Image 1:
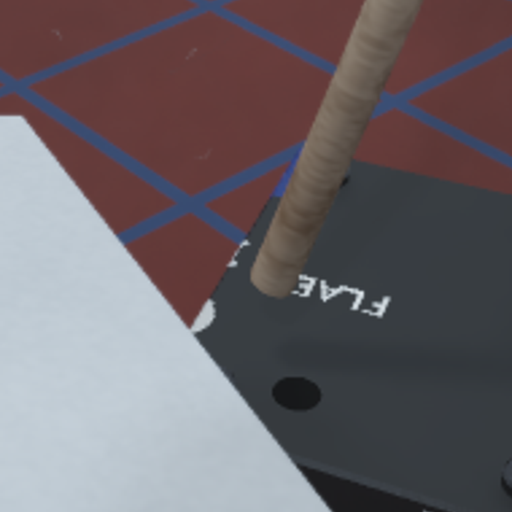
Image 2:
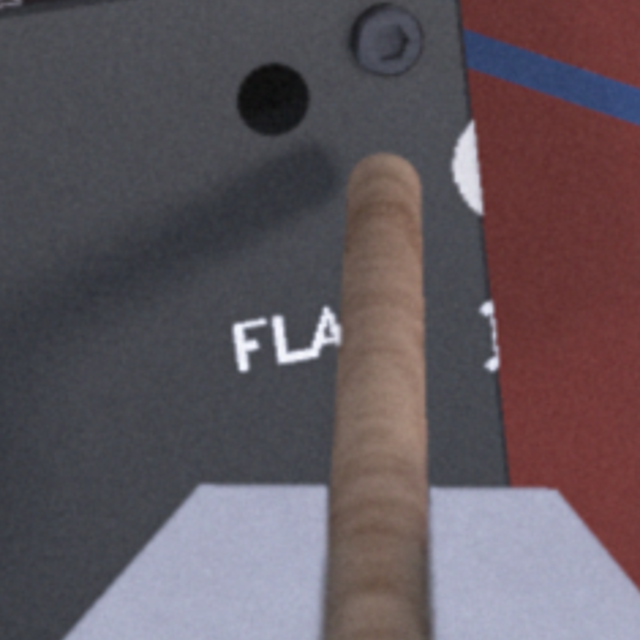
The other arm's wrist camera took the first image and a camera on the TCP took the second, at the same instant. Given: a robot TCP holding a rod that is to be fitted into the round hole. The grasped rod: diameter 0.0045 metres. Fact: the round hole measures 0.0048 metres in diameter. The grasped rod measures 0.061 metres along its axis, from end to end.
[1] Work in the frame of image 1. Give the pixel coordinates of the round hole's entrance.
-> (296, 393)
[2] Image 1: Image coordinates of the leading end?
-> (272, 281)
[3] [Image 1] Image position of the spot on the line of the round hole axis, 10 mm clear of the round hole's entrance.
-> (301, 314)
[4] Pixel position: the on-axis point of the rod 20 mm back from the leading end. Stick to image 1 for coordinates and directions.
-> (341, 122)
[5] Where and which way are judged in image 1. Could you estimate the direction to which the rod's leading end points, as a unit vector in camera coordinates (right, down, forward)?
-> [-0.24, 0.82, 0.52]
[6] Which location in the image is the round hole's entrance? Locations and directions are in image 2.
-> (273, 99)
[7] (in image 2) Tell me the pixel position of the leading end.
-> (384, 188)
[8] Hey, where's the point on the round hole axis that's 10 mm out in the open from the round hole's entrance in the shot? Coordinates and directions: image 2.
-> (309, 133)
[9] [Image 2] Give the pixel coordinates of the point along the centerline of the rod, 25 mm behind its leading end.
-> (381, 350)
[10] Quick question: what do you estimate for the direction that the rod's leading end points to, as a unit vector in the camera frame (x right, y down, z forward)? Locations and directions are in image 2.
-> [-0.07, -0.40, 0.91]
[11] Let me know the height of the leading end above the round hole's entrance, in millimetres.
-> 9.4
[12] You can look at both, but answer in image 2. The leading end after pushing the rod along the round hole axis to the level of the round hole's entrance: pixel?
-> (347, 153)
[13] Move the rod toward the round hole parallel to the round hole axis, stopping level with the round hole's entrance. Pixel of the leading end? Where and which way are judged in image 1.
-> (268, 353)
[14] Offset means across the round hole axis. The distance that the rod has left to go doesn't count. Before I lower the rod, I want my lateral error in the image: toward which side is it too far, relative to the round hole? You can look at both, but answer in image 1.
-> The left.
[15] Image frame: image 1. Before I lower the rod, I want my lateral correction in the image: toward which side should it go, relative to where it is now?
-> The right.
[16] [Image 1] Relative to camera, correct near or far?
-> Near
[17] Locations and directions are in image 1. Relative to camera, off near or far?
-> Far
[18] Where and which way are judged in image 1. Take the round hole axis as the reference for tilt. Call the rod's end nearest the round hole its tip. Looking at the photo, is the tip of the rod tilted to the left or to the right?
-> To the left.
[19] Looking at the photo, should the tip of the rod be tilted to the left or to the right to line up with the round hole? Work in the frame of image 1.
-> To the right.
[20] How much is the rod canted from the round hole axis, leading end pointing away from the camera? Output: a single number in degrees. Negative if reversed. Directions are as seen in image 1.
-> 0.5
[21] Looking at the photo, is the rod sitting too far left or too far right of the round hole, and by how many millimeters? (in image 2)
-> Too far right, 4.8 mm
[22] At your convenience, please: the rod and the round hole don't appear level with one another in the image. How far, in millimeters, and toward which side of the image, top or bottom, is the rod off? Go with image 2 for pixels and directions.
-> Toward the bottom, 4.0 mm
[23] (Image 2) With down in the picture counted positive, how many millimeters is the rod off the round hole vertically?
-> 4.0 mm
